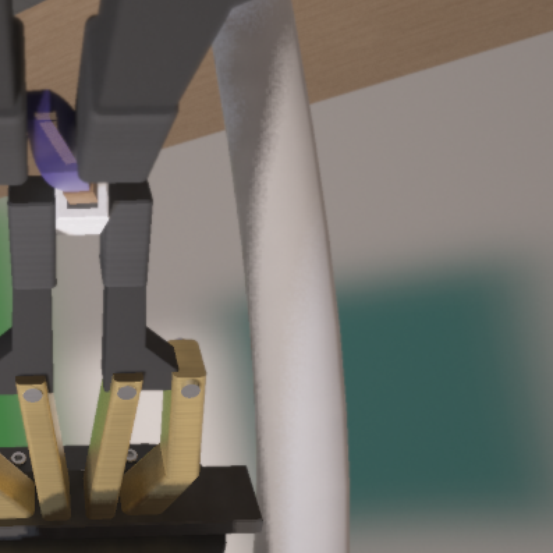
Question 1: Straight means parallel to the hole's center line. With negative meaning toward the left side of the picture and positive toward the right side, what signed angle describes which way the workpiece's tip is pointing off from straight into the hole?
+9°

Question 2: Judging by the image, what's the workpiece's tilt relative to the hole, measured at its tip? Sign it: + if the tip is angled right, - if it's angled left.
9°
